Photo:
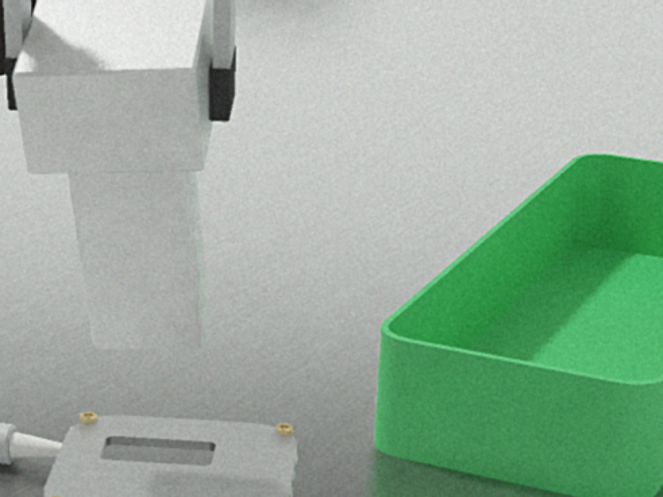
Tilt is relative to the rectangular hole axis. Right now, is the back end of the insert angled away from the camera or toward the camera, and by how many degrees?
Toward the camera, 15 degrees
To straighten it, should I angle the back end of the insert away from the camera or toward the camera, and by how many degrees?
Away from the camera, 15 degrees
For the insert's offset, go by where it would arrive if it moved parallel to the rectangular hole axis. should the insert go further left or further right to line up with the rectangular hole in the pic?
further right
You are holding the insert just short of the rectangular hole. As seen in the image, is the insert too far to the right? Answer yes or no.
No
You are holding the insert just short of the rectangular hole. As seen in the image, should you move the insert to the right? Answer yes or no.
Yes
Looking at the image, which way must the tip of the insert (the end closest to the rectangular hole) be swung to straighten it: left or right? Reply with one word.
left
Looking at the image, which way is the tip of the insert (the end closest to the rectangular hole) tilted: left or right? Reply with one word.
right
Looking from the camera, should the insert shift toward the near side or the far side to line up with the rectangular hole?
Far side
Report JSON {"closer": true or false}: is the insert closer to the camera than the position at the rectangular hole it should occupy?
{"closer": true}
